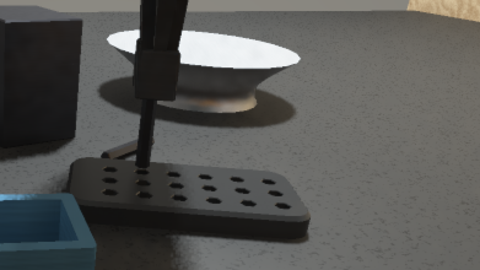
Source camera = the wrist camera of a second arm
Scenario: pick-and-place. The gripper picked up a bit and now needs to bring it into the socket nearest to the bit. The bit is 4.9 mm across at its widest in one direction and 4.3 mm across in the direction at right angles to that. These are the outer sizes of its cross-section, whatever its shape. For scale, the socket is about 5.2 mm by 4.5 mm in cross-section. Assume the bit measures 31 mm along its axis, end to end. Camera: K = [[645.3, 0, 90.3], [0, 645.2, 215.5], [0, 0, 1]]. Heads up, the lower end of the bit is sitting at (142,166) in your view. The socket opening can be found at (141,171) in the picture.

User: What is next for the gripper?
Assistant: It's lined up and straight, so push it straight in.

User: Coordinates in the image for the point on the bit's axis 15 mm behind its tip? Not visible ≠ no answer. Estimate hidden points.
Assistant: (147,124)

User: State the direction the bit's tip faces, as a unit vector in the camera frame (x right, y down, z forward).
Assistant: [-0.07, 0.90, 0.42]

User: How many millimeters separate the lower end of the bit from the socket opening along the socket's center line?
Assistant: 1.9 mm

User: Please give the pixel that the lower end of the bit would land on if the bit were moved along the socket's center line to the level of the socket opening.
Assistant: (141,171)
